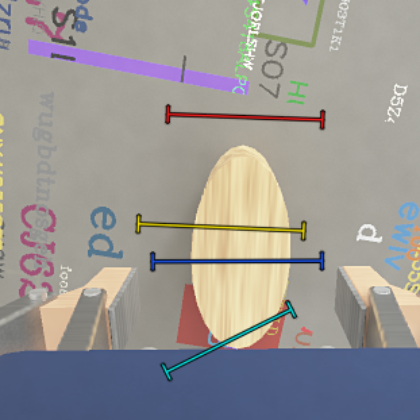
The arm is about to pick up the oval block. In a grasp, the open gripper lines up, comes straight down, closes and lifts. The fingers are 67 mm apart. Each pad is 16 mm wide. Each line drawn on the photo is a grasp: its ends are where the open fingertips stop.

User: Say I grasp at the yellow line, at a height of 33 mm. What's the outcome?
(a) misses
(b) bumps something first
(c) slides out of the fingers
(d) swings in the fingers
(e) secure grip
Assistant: e
